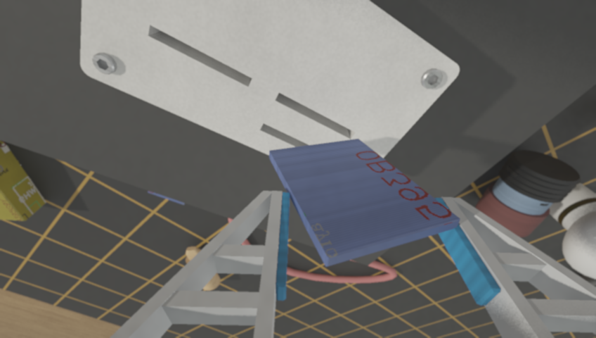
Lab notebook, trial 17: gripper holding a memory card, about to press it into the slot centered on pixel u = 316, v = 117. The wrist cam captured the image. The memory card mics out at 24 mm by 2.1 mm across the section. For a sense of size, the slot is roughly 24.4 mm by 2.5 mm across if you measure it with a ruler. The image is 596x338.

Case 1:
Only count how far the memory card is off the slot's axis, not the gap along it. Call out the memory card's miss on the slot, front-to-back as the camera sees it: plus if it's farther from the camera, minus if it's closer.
+3.3 mm
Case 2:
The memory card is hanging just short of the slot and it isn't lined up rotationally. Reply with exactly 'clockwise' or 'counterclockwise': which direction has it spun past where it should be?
counterclockwise
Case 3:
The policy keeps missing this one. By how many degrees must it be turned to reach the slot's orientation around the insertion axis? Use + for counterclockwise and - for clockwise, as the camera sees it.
-25.9°
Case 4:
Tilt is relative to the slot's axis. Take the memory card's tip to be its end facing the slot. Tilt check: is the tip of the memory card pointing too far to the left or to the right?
left
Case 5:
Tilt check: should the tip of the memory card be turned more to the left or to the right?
right
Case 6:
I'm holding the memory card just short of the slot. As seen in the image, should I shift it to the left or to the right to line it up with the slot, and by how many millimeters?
To the right, 1.3 mm
